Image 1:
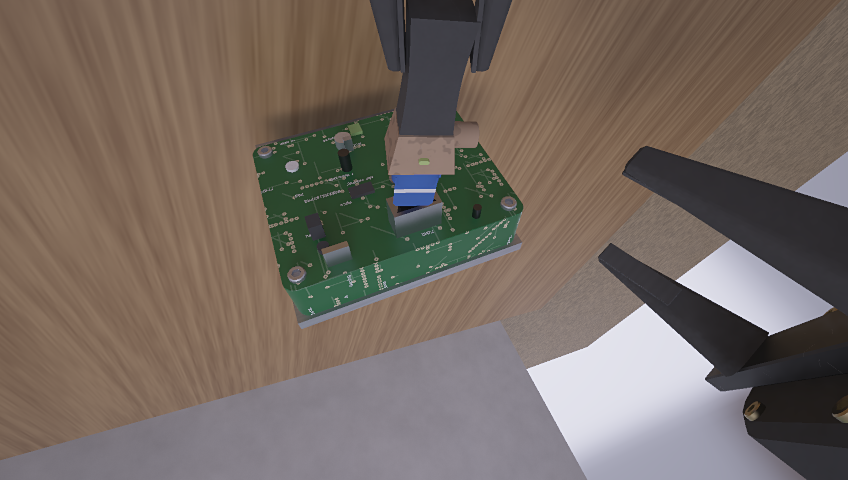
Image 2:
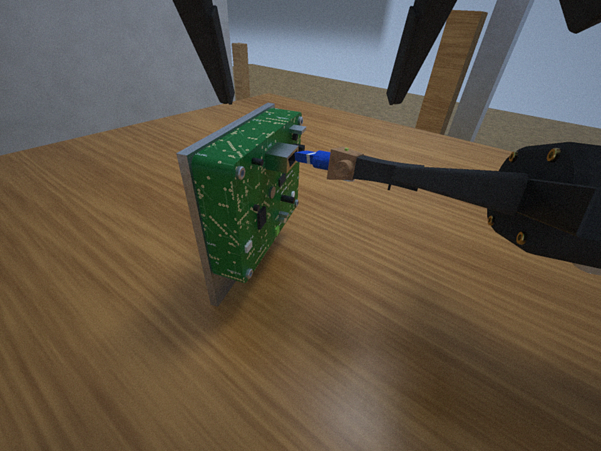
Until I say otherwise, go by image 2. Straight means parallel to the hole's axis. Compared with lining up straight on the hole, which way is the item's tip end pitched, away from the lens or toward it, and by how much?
Away from the lens, 7.7°
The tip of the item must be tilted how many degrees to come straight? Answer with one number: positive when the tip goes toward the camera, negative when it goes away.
+7.7°
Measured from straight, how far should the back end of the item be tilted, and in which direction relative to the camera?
7.7°, away from the camera
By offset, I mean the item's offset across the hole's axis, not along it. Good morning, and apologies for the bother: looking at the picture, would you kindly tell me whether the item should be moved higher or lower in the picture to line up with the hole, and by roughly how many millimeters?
Lower, by 2.4 mm
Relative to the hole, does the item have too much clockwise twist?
Yes.
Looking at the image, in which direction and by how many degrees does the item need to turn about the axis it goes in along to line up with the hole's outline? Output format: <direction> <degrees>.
counterclockwise 15.0
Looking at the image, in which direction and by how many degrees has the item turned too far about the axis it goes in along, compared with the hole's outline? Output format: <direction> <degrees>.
clockwise 15.0
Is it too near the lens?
No
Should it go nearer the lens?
Yes
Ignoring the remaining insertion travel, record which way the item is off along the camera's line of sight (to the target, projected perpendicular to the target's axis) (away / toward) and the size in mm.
Away, 0.6 mm
